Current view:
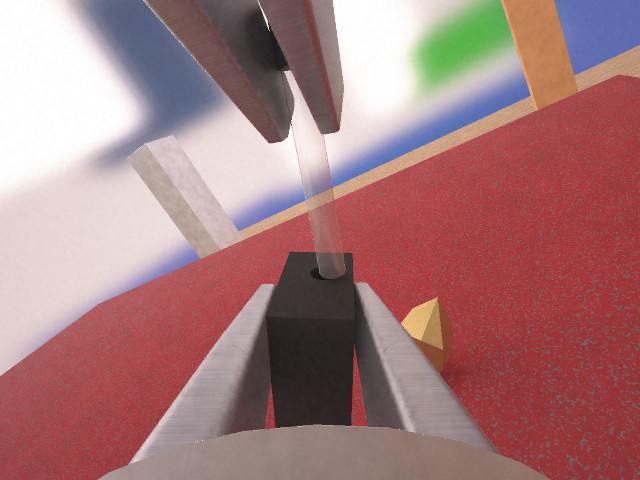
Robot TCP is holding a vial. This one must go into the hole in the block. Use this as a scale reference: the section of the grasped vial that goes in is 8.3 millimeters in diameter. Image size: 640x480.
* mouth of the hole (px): (324, 273)
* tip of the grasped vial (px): (333, 273)
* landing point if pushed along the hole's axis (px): (332, 275)

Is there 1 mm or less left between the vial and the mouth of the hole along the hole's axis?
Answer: yes

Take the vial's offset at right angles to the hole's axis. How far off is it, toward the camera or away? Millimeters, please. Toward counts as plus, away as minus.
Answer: +2 mm

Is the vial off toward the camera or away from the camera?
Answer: toward the camera
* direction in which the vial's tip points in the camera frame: [0.17, 0.92, 0.34]

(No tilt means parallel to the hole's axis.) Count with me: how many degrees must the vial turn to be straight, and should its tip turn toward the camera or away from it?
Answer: 2 degrees, away from the camera.

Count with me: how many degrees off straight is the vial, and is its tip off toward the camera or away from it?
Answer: 2 degrees, toward the camera.
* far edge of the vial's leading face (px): (332, 268)
